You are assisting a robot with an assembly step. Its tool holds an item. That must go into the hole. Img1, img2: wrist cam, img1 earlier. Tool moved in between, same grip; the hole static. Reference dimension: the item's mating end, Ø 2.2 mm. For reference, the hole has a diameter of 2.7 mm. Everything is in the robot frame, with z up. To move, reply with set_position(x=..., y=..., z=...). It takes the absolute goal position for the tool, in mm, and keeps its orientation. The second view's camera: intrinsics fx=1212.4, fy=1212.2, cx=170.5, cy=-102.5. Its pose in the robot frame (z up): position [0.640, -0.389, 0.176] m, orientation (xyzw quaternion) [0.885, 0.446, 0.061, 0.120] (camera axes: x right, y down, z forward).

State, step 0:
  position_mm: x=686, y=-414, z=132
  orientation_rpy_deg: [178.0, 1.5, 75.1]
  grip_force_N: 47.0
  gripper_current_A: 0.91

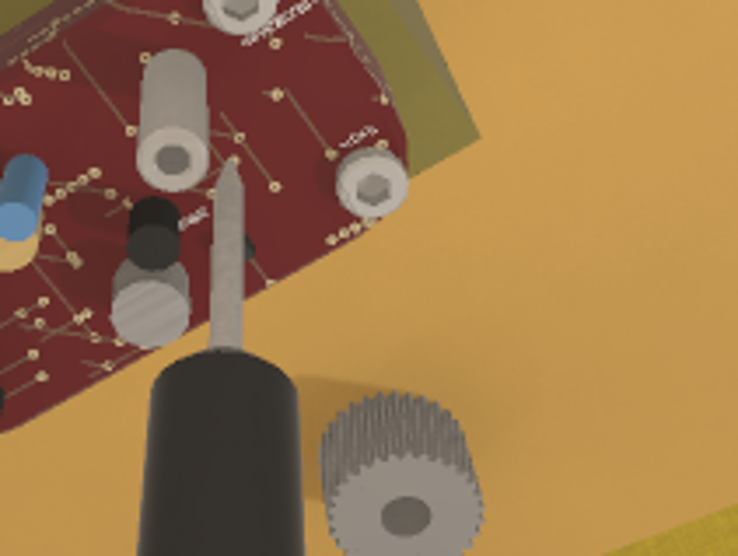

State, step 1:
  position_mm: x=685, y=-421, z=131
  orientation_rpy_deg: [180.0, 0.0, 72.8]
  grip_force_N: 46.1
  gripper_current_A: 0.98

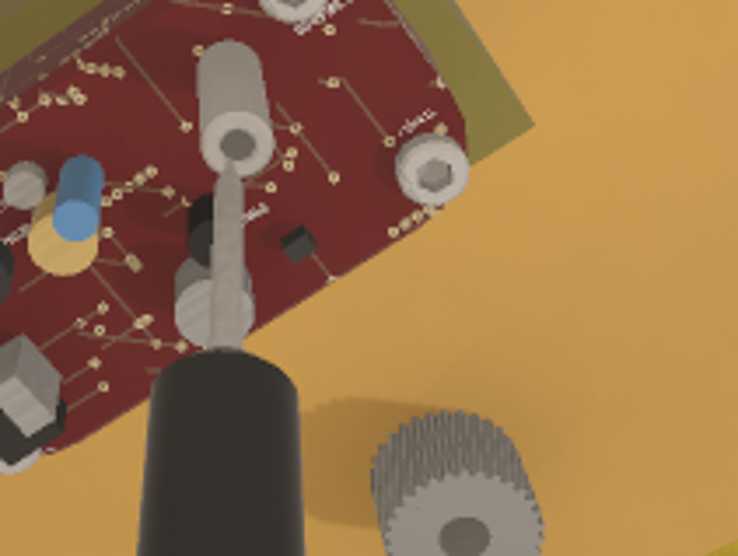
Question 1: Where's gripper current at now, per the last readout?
0.98 A
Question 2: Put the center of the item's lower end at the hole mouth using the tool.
set_position(x=685, y=-420, z=129)
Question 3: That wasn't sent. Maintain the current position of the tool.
set_position(x=685, y=-421, z=131)
